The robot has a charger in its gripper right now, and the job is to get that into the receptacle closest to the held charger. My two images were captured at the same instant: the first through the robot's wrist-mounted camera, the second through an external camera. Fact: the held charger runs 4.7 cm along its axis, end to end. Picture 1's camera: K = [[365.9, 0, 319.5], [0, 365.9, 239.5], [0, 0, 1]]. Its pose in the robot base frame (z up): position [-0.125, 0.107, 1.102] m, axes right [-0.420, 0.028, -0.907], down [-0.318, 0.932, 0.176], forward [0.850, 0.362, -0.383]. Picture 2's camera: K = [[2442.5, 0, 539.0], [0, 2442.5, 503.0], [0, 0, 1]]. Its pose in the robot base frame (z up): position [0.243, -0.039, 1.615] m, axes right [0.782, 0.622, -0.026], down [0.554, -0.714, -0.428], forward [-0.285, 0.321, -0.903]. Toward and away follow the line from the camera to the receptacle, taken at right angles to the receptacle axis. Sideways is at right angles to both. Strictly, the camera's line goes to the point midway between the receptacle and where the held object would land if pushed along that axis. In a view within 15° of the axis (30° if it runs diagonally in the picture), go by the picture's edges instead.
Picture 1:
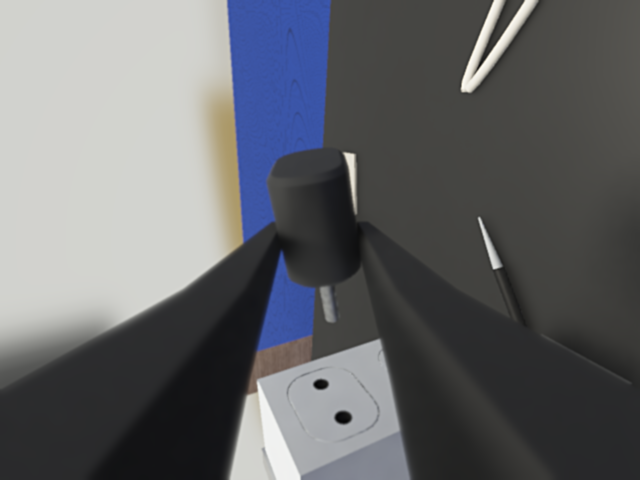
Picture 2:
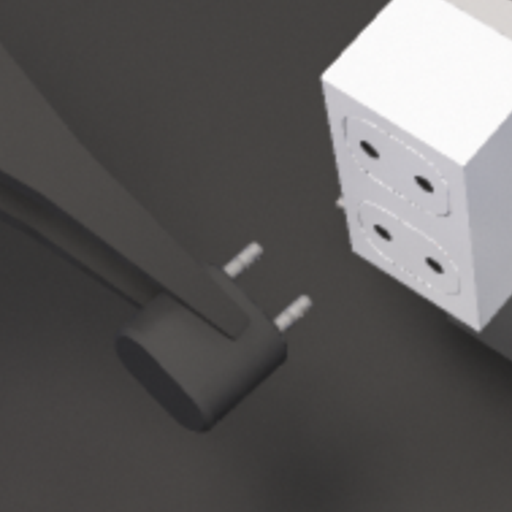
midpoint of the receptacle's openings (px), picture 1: (331, 399)
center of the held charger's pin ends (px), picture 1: (331, 301)
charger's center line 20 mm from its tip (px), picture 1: (322, 248)
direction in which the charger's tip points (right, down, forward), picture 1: [0.16, 0.89, 0.42]
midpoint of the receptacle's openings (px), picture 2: (396, 167)
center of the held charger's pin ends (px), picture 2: (283, 274)
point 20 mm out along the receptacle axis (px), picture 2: (351, 218)
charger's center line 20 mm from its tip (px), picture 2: (231, 319)
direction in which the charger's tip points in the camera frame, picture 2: [0.63, -0.64, 0.45]
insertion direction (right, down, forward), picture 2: [0.60, -0.73, 0.33]
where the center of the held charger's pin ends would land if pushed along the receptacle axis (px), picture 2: (386, 159)
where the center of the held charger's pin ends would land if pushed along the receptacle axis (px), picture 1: (335, 406)
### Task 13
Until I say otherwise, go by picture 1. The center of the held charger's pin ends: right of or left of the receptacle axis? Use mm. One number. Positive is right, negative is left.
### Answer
1.4
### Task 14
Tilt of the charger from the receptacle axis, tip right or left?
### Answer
right
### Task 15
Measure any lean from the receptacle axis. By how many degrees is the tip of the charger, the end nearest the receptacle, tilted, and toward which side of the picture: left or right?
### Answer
7° to the right
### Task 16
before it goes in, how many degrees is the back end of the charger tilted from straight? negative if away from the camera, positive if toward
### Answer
+6°
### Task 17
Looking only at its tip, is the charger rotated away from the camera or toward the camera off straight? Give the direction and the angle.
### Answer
Away from the camera, 6°
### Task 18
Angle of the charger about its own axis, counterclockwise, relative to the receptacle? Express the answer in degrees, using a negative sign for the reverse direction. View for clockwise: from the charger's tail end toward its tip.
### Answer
-25
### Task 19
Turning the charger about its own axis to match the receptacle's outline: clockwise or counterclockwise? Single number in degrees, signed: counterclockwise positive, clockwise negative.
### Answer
25
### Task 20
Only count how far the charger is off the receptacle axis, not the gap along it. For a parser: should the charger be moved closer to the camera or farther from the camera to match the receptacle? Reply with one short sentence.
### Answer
It should be moved farther from the camera.
